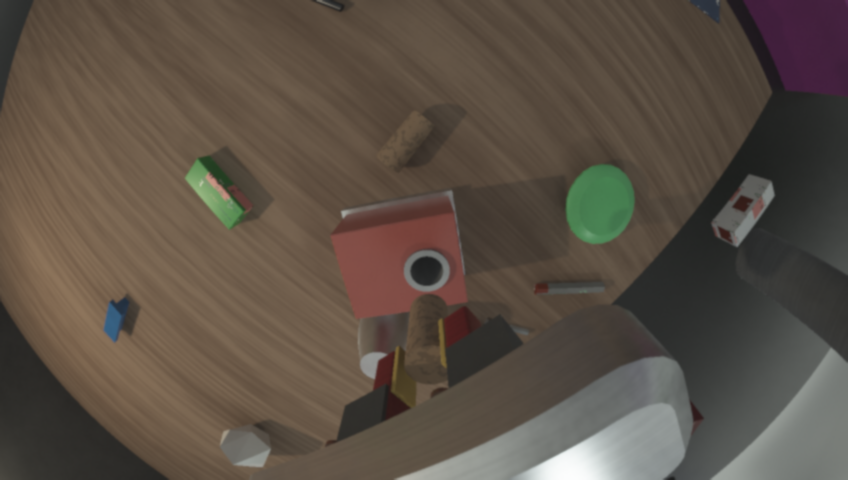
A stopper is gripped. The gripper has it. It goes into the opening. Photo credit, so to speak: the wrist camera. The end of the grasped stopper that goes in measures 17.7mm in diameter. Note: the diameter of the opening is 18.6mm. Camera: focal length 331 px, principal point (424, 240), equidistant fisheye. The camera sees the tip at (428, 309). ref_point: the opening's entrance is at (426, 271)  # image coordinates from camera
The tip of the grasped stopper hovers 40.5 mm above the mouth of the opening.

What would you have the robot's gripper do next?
It's lined up and straight, so push it straight in.
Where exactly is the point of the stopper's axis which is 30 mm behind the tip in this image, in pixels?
(430, 352)
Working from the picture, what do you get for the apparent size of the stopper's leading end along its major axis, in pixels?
37 px
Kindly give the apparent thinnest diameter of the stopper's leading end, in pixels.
31 px
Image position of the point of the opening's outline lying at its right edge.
(443, 270)
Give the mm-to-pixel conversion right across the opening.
1.8
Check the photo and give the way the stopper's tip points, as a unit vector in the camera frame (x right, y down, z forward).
[-0.01, -0.34, 0.94]
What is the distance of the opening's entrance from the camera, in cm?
18.5 cm
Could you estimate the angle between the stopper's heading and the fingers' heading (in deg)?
1°
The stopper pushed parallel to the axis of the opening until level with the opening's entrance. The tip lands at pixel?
(427, 271)
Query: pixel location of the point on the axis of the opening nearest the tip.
(428, 310)
